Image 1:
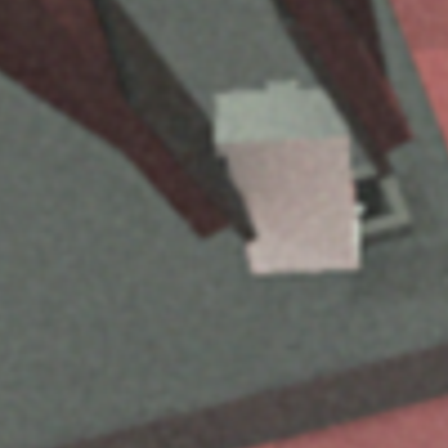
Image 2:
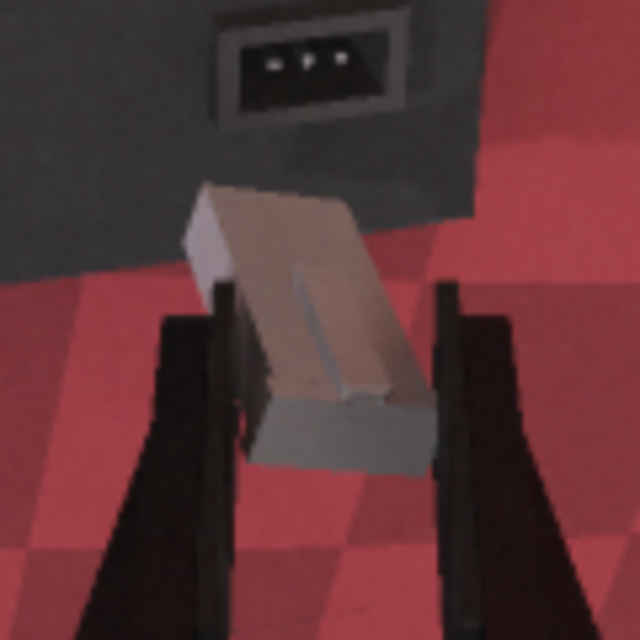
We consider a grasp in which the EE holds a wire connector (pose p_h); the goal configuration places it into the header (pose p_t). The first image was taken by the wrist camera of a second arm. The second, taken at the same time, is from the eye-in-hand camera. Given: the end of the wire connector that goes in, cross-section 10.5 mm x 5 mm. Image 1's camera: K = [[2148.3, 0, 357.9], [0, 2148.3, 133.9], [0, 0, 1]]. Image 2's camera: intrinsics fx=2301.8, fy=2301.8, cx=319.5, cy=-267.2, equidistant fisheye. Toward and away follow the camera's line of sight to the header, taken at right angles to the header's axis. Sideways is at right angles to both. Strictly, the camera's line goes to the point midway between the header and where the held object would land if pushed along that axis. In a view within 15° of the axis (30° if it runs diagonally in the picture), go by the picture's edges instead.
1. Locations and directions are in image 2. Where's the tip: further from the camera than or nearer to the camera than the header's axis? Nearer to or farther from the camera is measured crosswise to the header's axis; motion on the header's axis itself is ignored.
Further
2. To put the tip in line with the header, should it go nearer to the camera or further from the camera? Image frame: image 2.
Nearer
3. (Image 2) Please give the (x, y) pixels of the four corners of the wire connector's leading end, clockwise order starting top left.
[202, 181], [344, 199], [322, 256], [182, 240]
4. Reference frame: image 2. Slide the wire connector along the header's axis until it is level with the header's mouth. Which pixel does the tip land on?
[241, 177]
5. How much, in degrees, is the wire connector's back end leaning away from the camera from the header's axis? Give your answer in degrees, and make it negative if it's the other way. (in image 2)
0
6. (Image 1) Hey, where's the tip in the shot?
[305, 250]
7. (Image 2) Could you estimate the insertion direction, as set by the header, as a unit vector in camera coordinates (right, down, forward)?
[-0.29, -0.36, 0.88]
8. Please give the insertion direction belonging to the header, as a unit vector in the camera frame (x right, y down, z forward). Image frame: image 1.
[0.03, 0.60, 0.80]
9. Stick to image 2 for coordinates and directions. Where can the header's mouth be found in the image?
[314, 71]
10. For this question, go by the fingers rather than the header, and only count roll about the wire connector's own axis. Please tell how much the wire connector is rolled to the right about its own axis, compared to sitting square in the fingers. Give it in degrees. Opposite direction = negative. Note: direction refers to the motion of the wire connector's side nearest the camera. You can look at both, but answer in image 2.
18
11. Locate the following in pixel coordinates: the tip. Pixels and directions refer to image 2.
[263, 220]
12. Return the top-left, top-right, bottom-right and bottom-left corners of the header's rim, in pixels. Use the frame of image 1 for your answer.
[278, 199], [378, 173], [393, 214], [292, 240]
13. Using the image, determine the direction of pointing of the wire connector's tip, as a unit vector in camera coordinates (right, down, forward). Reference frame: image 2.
[-0.24, -0.39, 0.89]
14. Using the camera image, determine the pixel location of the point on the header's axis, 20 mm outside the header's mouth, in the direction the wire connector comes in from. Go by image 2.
[406, 224]
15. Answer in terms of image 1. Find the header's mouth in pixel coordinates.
[335, 206]
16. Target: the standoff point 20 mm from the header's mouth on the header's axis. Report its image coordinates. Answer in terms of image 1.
[328, 89]
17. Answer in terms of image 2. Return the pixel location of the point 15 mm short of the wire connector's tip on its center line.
[316, 351]
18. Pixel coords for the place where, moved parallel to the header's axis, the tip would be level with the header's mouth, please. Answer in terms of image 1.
[308, 281]
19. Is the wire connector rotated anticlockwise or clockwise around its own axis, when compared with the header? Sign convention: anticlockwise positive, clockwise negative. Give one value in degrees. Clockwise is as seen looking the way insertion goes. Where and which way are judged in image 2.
-16
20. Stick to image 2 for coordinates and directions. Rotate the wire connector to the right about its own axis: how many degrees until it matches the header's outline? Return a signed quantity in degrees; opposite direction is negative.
-16
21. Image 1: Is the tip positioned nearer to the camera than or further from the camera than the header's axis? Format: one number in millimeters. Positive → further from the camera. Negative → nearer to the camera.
-9
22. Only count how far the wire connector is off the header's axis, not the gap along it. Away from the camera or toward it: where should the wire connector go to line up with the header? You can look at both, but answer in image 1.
Away from it
